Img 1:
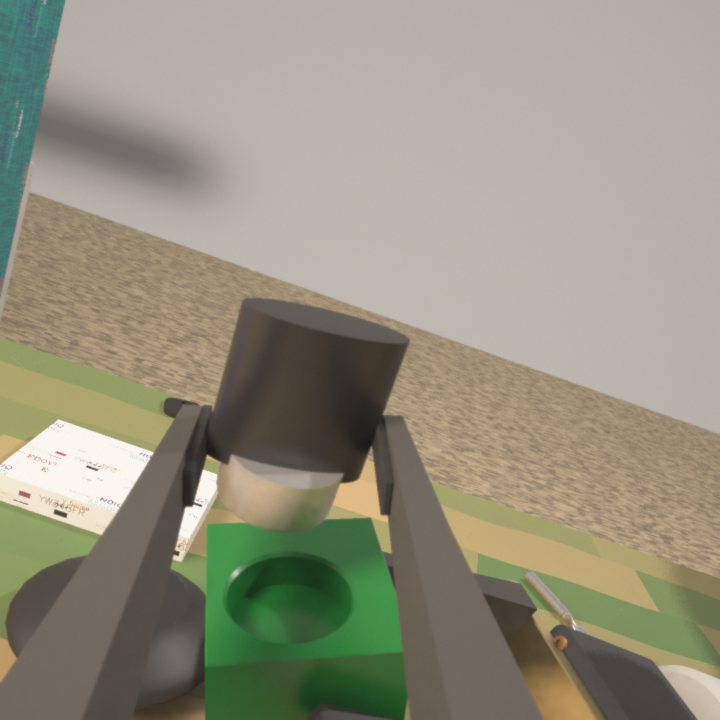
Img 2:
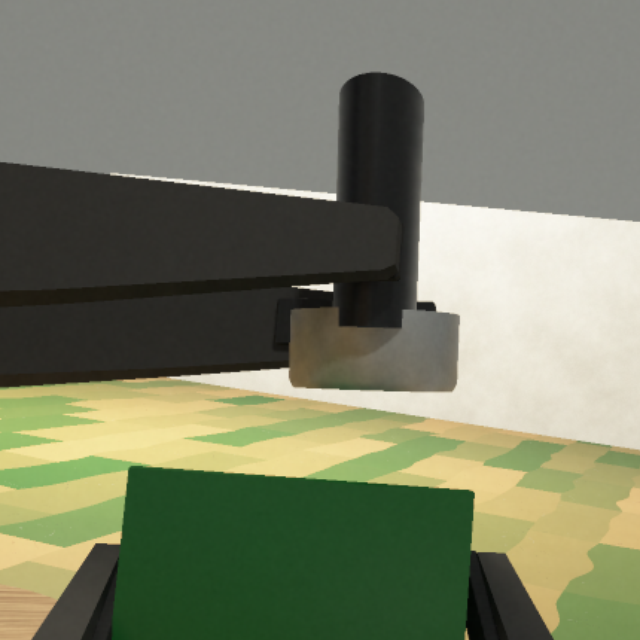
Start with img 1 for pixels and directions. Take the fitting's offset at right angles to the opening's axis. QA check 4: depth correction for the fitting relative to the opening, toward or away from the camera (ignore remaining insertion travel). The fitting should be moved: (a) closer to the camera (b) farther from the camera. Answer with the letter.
a

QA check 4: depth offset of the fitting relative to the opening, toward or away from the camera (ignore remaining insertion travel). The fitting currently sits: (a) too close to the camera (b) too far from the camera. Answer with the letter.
b

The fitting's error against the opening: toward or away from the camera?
Away

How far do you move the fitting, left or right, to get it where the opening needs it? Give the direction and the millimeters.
5.3 mm right

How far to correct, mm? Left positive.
-5.3 mm

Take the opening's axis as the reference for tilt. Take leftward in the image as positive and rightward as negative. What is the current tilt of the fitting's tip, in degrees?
12.8°

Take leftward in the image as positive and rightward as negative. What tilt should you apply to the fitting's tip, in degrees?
-12.8°
